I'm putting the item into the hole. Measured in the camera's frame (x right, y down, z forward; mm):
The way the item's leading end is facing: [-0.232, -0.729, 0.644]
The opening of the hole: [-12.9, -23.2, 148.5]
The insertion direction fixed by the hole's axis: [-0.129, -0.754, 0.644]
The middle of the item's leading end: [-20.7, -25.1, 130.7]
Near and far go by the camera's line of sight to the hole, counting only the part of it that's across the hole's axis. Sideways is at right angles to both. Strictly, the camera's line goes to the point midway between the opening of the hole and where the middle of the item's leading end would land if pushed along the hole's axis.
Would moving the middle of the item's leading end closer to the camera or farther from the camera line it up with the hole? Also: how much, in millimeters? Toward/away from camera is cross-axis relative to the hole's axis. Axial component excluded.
14.5 mm farther

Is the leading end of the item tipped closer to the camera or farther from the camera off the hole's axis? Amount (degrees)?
1 deg farther

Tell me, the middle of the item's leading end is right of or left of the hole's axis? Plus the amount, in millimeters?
9.5 mm left

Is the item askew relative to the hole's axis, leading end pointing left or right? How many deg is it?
6 deg left
